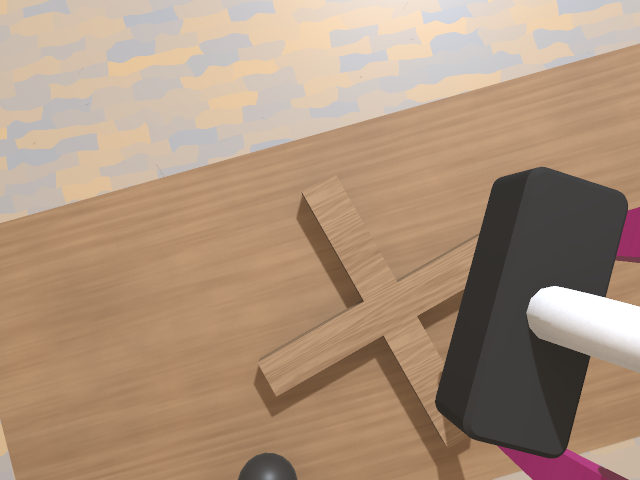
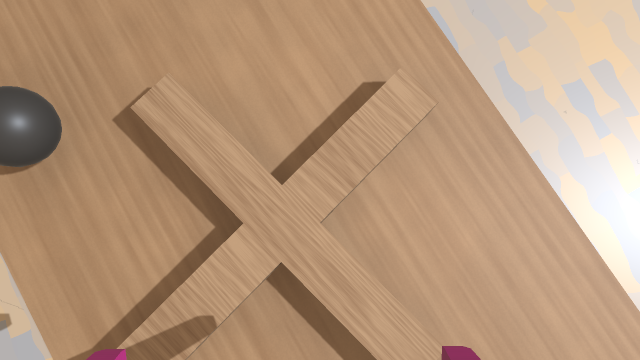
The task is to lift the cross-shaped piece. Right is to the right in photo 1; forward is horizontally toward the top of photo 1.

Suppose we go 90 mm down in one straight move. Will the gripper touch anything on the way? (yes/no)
yes
